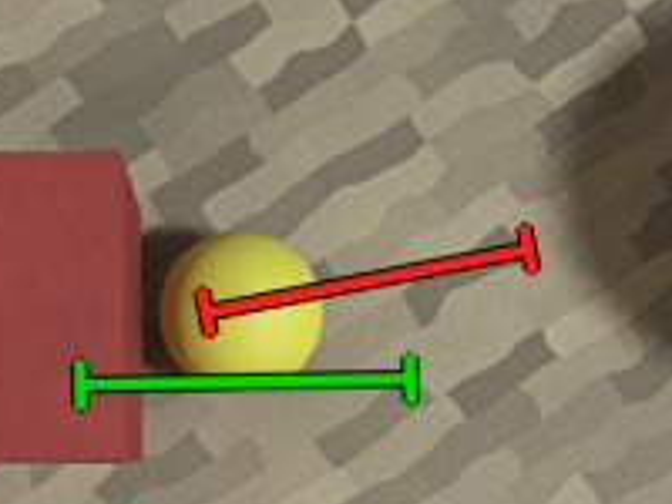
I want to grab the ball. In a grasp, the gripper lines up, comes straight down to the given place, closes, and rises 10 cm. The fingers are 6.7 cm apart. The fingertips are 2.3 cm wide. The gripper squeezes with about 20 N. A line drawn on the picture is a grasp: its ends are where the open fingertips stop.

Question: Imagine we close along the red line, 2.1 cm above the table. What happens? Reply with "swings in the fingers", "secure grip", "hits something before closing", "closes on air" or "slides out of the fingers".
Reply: hits something before closing
